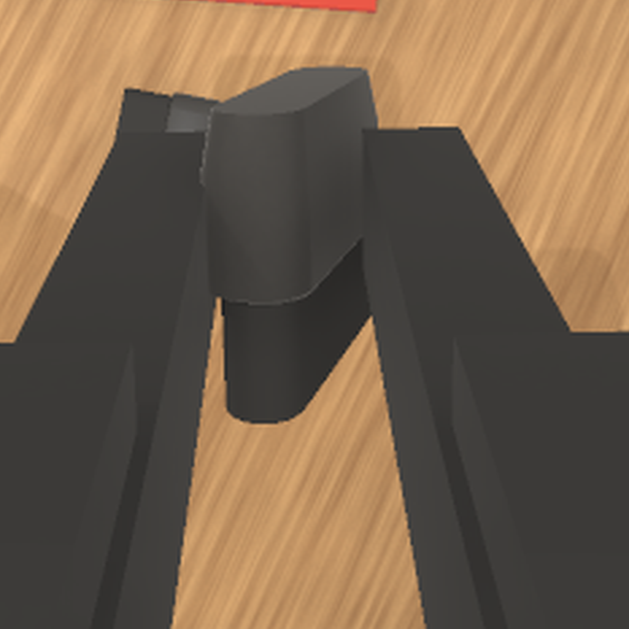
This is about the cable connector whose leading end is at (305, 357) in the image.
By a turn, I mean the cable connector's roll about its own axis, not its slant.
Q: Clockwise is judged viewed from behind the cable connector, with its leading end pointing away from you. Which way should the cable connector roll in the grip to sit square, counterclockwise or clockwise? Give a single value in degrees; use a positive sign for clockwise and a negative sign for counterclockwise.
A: -19
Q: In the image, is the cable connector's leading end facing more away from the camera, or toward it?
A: Away
